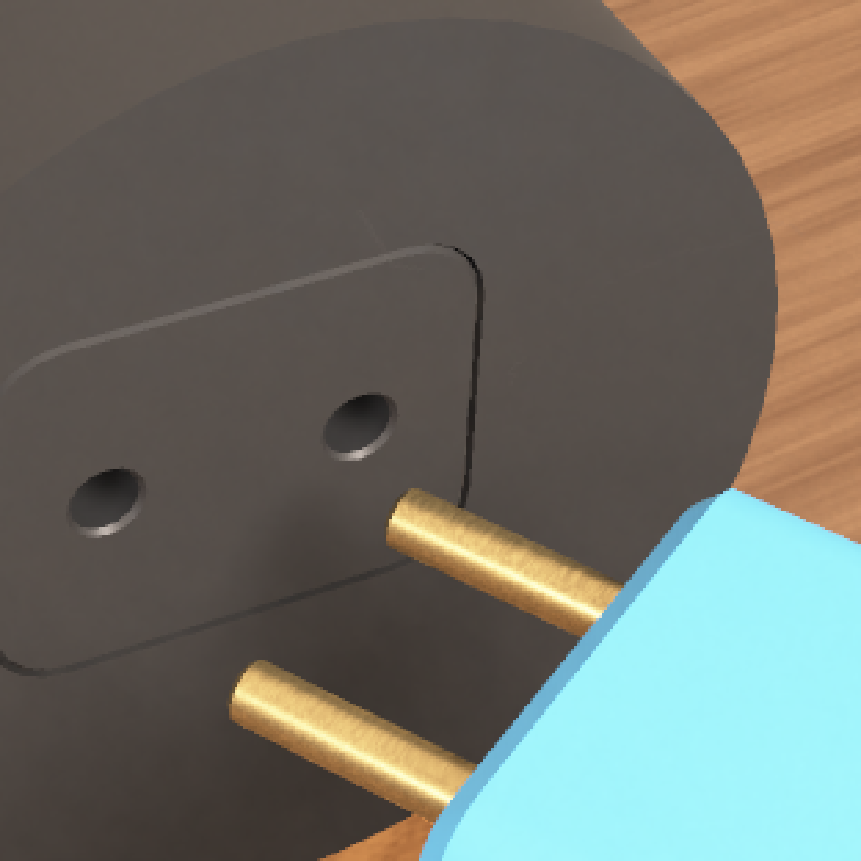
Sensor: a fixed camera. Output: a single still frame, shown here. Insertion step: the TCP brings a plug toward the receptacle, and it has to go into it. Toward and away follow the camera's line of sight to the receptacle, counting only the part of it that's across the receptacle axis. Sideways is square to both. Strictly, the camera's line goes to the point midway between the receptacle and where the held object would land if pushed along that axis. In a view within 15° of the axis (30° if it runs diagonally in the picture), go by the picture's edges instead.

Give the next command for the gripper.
Tilt the plug's tail end 28° left and 16° towards the camera, pivoting on its tip. Then push it straight in.
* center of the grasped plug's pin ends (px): [321, 598]
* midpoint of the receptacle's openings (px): [234, 464]
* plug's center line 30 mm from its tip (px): [735, 799]
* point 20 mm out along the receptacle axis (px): [366, 657]
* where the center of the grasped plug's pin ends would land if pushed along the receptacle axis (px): [232, 467]
